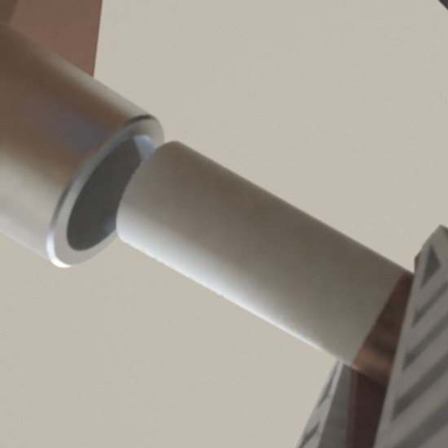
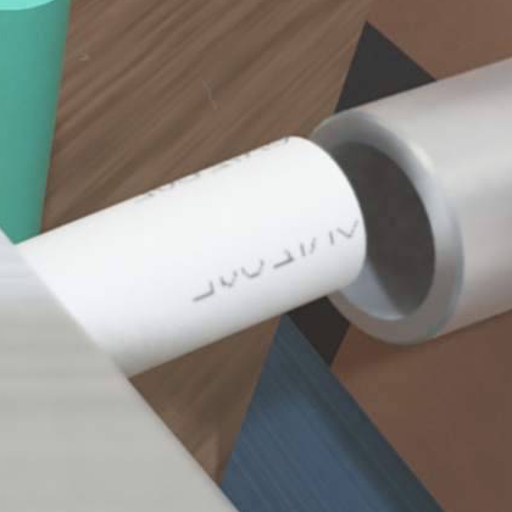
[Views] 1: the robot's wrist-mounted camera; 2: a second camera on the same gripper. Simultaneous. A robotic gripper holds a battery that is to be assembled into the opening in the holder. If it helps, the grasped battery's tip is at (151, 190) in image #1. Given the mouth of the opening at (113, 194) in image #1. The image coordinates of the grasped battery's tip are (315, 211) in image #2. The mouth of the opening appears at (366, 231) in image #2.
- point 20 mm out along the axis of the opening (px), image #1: (256, 281)
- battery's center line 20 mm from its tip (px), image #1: (290, 268)
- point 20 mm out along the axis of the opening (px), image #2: (162, 302)
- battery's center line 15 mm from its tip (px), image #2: (165, 273)
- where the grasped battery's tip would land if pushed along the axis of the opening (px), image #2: (340, 203)
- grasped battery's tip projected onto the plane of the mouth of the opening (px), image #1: (132, 179)

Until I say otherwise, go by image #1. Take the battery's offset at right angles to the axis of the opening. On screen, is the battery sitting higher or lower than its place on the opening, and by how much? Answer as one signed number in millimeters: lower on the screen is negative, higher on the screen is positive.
+2.8 mm

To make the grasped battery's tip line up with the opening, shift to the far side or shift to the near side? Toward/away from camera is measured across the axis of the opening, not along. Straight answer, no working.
near side

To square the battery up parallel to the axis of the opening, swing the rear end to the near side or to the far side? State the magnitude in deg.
far side, 4 degrees

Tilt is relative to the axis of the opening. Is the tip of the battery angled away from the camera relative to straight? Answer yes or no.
yes

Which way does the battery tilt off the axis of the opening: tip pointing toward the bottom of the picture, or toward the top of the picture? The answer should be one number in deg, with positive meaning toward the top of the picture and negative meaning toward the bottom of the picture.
-2

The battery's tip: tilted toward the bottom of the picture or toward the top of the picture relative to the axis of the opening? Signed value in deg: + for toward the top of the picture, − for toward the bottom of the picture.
-2

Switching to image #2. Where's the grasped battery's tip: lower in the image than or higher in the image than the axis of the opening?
higher

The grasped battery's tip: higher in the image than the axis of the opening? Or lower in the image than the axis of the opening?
higher
